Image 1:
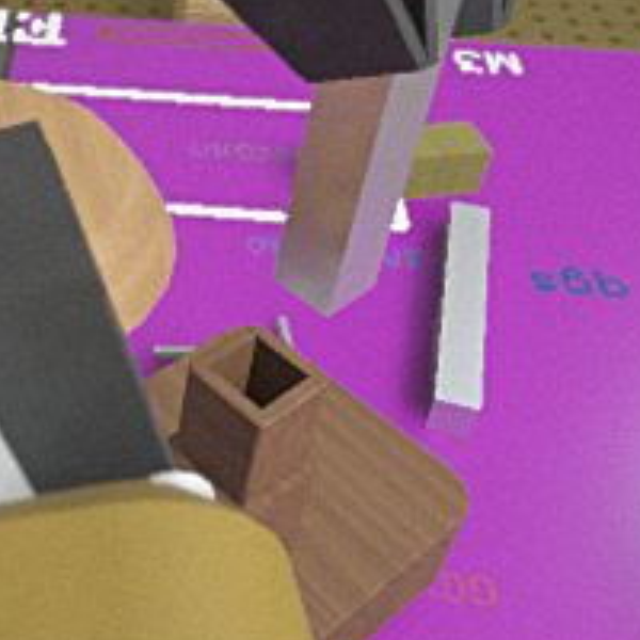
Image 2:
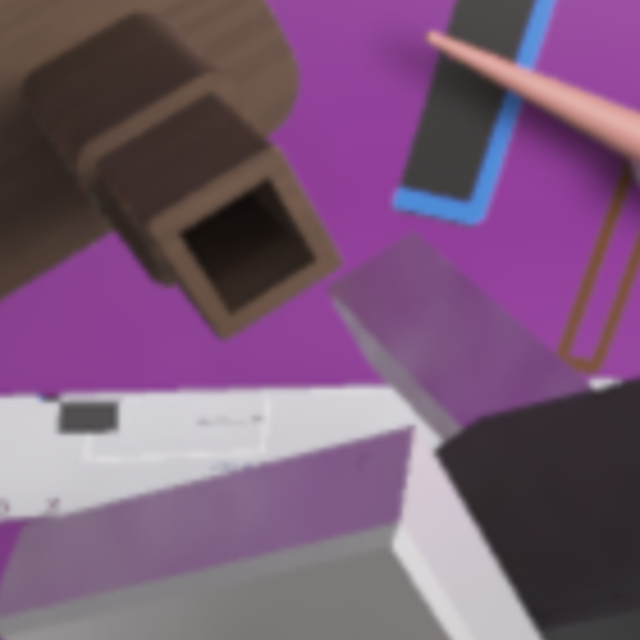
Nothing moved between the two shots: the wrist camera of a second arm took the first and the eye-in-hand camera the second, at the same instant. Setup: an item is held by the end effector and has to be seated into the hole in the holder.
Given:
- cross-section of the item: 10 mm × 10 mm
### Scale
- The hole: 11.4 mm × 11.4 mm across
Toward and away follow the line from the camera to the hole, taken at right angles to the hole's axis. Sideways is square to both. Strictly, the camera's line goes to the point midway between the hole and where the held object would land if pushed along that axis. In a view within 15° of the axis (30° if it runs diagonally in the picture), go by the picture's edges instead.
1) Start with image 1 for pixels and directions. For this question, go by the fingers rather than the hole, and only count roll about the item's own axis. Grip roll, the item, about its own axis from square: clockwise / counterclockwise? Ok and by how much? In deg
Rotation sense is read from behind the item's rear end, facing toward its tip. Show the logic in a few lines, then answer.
Across its tip, its midline runs from (295, 263) to (351, 301)
Square in the fingers, that would run from (295, 263) to (351, 301)
So it's rolled about 0°
Final answer: 0 degrees

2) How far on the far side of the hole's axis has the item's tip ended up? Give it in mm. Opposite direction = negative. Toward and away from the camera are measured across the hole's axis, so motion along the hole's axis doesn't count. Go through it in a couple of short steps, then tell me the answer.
Image 1: tip at (322, 281), hole at (258, 371)
Image 2: tip at (392, 299), hole at (249, 247)
Let g be the gap along the axis, d the offset away from image 1's camera, and s the offset to the right in image 1
s ≈ 5.9 mm
In image 1 it looks 14.5 mm out along the axis: 0.69 g + 0.72 d - 0.02 s = 14.5
In image 2 it looks 12.4 mm out along the axis: 0.46 g - 0.82 d - 0.33 s = 12.4
Solving: g = 24.9 mm, d = -3.5 mm
Final answer: -3.5
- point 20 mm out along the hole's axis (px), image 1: (279, 280)
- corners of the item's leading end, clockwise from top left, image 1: (272, 277), (318, 249), (373, 286), (327, 317)
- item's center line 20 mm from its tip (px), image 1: (352, 170)
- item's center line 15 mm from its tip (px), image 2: (457, 362)
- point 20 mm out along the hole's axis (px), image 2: (315, 319)
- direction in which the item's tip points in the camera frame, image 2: [-0.50, -0.49, 0.71]
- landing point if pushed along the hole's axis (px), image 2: (302, 212)
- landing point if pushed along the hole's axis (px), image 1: (292, 397)

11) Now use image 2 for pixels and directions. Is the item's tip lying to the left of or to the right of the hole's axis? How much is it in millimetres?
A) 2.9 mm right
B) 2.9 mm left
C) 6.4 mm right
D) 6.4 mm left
C

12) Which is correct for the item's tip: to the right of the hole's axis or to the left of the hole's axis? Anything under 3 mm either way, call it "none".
right
